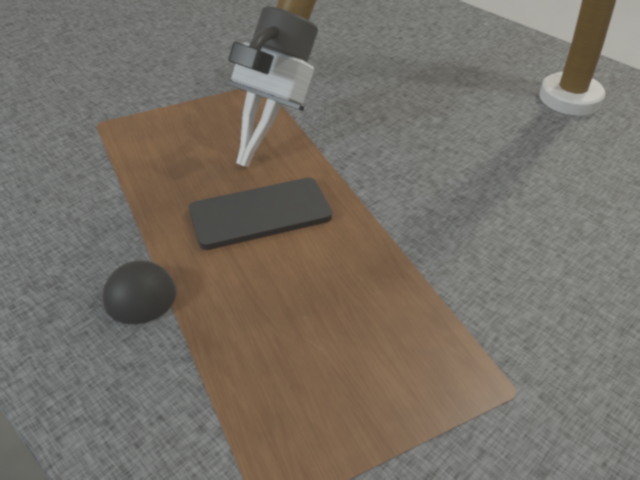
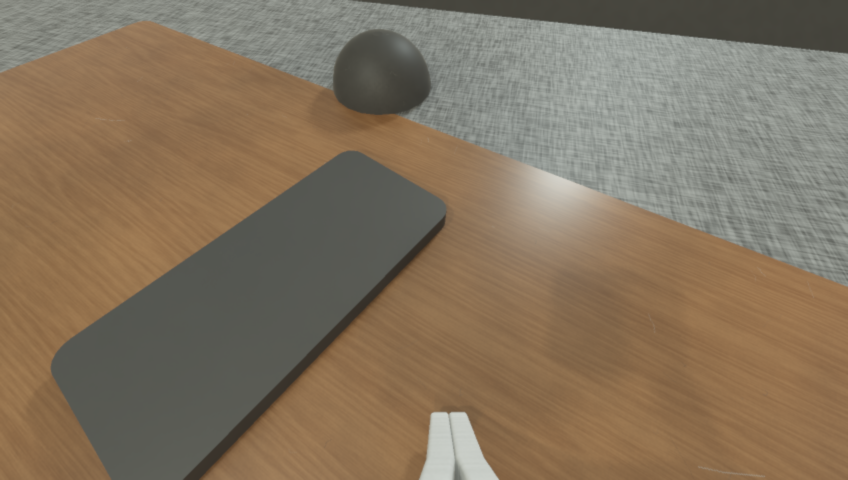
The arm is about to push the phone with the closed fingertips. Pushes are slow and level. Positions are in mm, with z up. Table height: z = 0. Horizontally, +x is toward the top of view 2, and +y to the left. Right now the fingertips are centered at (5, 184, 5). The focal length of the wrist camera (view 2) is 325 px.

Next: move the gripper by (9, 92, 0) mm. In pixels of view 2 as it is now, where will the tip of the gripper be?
(193, 402)

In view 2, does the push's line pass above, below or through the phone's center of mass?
Below it

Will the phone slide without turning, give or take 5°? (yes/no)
no

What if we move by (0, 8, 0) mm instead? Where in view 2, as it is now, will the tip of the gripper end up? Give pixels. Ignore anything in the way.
(425, 429)

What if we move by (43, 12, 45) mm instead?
(414, 256)
